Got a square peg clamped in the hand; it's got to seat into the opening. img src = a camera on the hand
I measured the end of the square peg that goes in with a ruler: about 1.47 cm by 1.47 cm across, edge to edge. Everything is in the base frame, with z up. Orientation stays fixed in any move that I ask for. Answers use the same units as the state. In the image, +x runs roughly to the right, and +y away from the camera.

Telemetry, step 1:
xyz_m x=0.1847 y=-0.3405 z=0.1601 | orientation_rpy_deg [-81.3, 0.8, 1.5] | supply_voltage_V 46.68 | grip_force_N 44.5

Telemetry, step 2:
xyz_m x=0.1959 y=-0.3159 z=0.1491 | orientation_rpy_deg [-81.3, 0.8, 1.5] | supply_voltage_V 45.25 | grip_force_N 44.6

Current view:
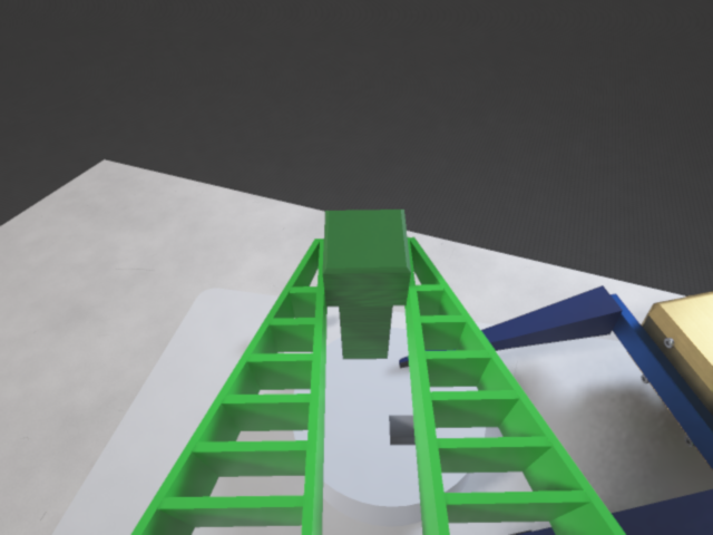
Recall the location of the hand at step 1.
x=0.1847 y=-0.3405 z=0.1601
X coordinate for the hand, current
0.1959
